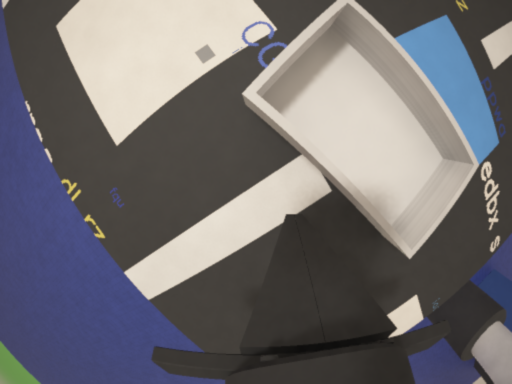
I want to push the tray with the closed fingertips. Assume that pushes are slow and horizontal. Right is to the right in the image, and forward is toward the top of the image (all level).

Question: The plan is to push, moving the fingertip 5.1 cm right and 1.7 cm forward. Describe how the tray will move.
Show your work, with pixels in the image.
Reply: The push goes from [292, 221] to [377, 191].
In the image, it goes mostly right.
The center of mass is at [374, 130].
The push's line passes below the center of mass.
Pushing right, below the center of mass, turns it counterclockwise.
Answer: It slides, and turns counterclockwise by about 20° (seen from above).

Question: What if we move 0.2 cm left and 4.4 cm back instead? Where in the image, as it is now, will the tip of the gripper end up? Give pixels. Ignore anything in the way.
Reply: [284, 285]

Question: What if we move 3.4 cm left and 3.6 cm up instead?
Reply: [223, 251]

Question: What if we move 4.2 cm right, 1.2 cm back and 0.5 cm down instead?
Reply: [355, 235]

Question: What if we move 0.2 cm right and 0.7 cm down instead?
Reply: [293, 216]

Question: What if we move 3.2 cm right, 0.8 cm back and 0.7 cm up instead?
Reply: [349, 238]
